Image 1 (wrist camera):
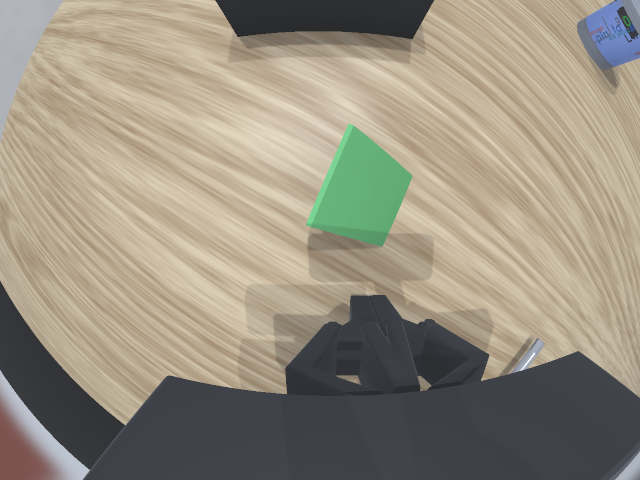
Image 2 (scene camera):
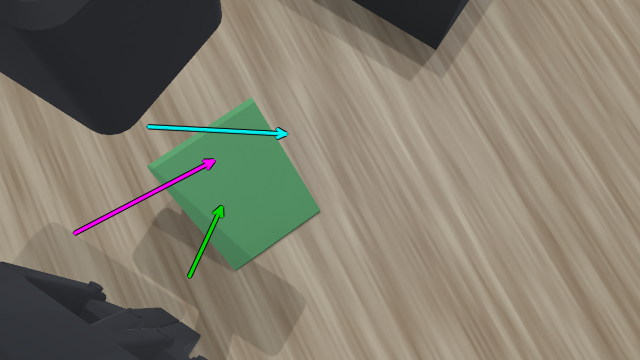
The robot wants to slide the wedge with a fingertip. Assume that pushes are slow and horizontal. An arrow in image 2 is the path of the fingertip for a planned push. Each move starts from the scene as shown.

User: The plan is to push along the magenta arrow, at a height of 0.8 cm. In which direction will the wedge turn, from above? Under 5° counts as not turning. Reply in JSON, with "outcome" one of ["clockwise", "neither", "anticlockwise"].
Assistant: {"outcome": "clockwise"}

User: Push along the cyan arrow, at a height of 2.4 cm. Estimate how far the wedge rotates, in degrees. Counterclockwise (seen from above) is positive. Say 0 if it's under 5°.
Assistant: -20
